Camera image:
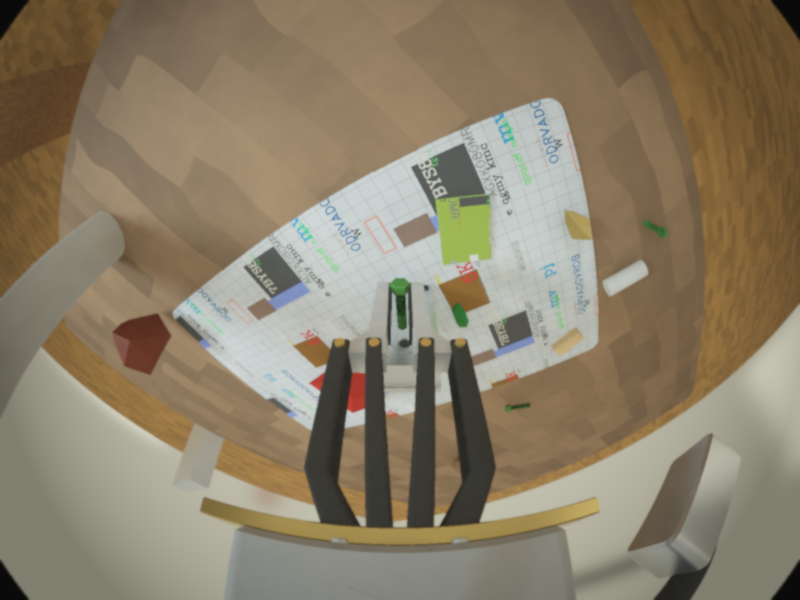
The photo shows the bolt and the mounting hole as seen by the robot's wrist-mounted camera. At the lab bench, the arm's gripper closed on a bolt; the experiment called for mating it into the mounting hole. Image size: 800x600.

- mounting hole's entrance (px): (404, 342)
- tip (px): (402, 326)
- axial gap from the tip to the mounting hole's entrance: 7.4 mm
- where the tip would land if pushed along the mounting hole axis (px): (402, 335)
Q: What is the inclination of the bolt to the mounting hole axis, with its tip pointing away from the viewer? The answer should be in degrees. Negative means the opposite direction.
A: 0
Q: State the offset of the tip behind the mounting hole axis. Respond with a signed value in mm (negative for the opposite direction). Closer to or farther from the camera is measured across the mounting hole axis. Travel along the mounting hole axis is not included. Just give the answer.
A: 5.9
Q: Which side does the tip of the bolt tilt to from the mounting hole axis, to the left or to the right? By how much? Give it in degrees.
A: 3° right
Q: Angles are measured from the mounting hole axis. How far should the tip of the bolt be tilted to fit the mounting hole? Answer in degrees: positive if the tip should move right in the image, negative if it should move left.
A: -3°
